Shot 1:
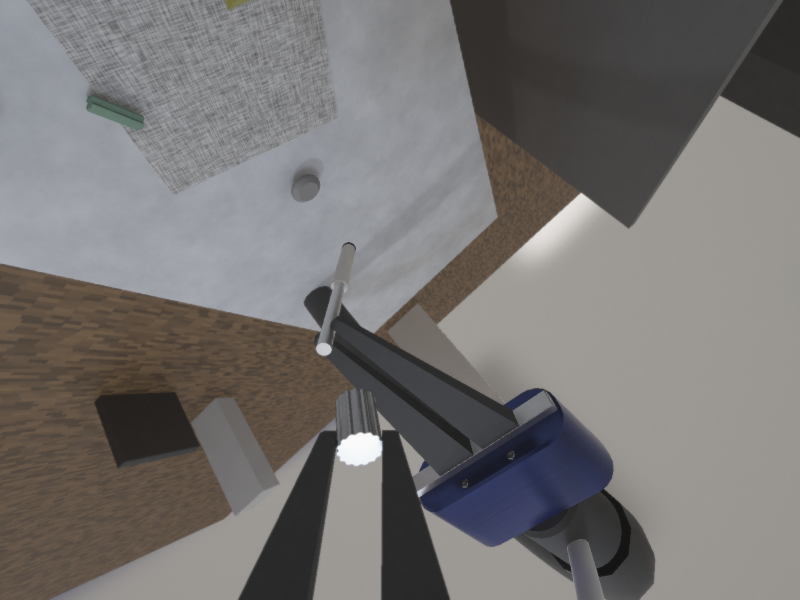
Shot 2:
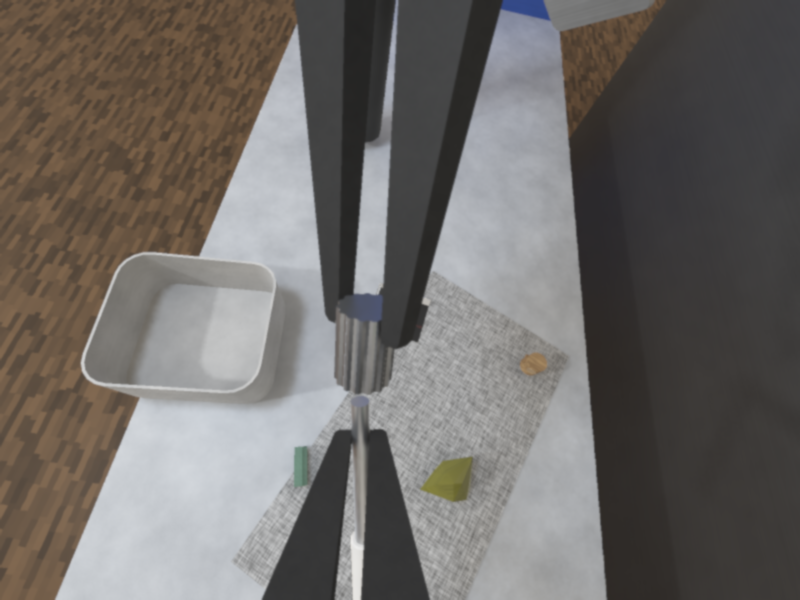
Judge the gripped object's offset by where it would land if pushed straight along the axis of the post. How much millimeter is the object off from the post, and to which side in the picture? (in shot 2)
1.2 mm to the right

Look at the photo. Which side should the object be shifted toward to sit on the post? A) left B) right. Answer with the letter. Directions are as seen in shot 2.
A

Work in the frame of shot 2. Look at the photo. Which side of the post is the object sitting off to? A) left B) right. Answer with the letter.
B

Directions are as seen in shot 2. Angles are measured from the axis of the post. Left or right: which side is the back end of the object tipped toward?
Right

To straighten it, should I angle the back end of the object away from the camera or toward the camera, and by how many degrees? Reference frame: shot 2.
Away from the camera, 7 degrees

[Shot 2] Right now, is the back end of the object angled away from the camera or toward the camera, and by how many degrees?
Toward the camera, 7 degrees

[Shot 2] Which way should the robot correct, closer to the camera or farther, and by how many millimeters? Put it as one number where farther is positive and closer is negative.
+19.8 mm
